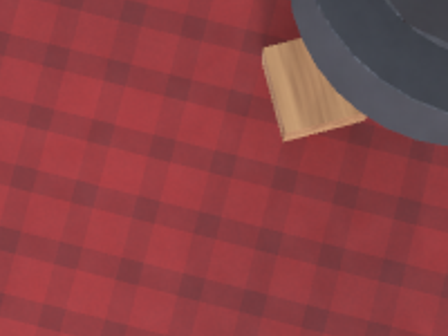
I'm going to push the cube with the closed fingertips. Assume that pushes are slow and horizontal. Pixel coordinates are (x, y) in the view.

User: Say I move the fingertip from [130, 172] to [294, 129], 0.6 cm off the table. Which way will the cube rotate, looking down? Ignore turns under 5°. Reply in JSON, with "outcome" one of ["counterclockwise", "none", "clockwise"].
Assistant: {"outcome": "counterclockwise"}

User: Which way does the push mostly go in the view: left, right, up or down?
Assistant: right
